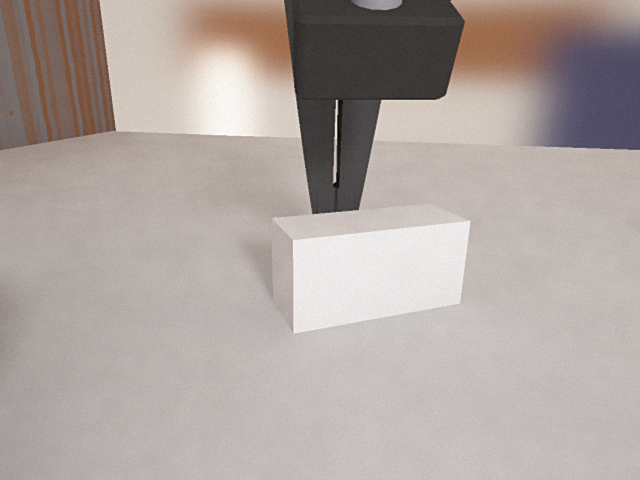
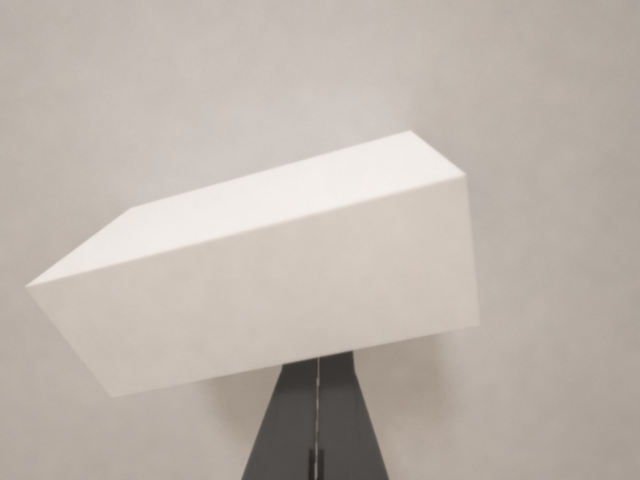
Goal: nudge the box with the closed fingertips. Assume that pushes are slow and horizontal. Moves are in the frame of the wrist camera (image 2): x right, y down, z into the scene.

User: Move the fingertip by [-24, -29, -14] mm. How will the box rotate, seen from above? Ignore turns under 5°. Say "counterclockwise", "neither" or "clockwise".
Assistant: clockwise
